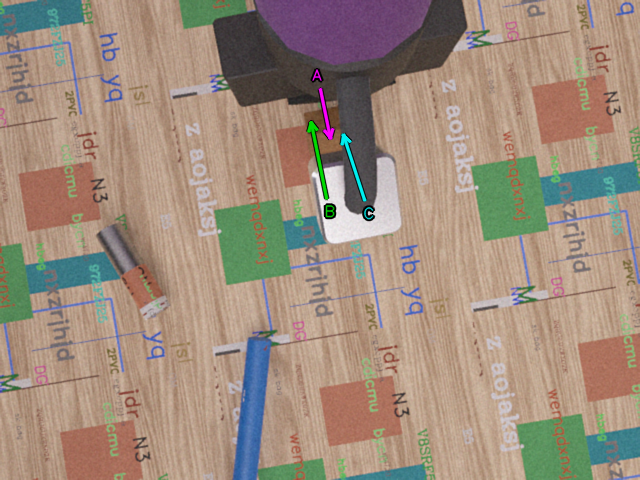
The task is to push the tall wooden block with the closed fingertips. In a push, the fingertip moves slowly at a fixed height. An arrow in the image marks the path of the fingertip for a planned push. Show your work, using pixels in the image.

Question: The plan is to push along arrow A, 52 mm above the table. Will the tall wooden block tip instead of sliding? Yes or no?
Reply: Center of mass: (328, 135)
Path: (320, 89) to (330, 137)
The push is 52 mm up, and the edge of the base is 6 mm past the center of mass.
Tipping takes table friction over about 0.1, and most tables have more.
Answer: Yes
